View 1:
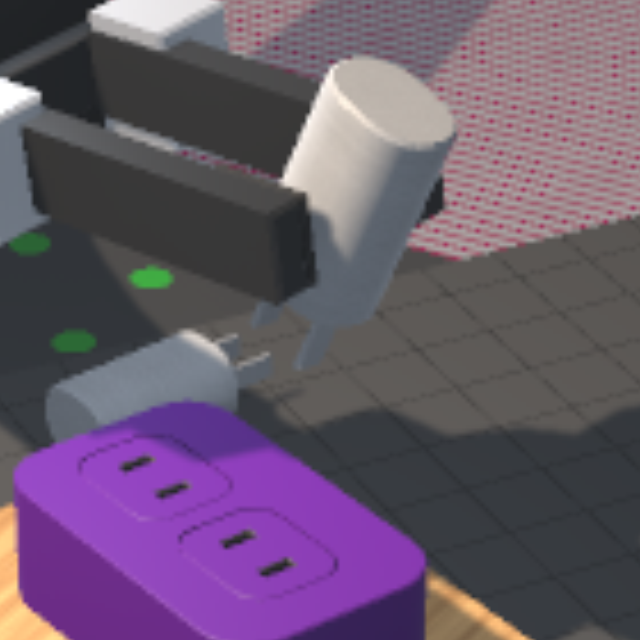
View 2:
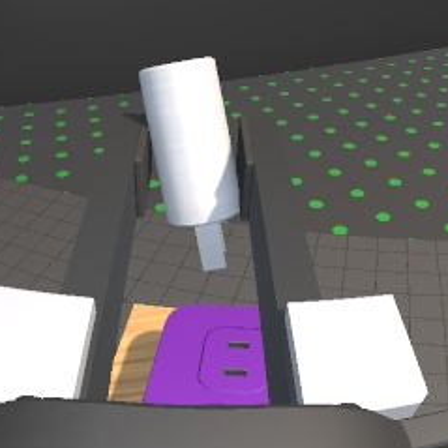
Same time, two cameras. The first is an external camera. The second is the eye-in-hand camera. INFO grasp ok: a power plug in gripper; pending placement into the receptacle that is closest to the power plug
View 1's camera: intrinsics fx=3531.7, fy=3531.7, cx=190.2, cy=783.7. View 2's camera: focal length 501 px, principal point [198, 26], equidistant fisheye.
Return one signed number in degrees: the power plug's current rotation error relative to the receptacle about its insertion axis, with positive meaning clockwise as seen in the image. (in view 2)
-7.8
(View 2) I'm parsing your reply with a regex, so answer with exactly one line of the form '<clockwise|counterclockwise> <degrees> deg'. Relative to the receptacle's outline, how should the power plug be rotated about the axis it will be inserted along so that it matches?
clockwise 7.8 deg
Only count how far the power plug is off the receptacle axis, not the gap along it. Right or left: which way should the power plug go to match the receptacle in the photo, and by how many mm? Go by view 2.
Right, 6 mm
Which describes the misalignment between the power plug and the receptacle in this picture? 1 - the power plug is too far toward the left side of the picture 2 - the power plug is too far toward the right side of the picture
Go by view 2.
1
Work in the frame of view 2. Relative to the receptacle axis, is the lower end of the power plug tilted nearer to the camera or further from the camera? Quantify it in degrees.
Nearer, 18.6°
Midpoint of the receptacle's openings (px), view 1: [257, 553]
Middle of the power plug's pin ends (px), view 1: [284, 344]
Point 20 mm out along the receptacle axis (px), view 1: [257, 466]
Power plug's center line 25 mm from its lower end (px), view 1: [329, 243]
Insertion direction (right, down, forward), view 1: [0.01, 0.80, 0.61]
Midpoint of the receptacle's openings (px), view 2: [236, 358]
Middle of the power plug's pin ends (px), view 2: [215, 261]
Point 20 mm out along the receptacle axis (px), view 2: [236, 320]
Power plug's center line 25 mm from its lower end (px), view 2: [199, 180]
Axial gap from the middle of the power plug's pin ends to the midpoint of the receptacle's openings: 45 mm
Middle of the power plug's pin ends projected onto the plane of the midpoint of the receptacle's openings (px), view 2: [218, 356]
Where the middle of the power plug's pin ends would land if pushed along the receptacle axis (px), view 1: [283, 543]
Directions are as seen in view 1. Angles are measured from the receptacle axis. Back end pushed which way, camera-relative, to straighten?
Away from the camera.
